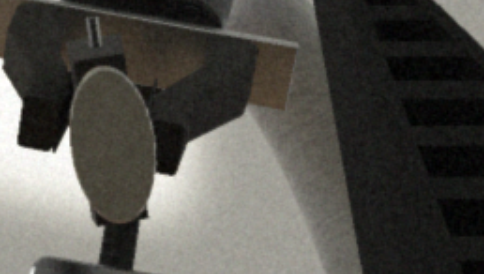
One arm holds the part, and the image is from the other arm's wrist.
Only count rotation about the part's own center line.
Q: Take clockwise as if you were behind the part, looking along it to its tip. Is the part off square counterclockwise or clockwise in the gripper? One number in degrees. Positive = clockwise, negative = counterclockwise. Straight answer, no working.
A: 19

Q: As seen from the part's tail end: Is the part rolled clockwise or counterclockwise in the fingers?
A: clockwise

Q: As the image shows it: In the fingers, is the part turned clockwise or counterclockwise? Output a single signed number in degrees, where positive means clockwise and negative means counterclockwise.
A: -19
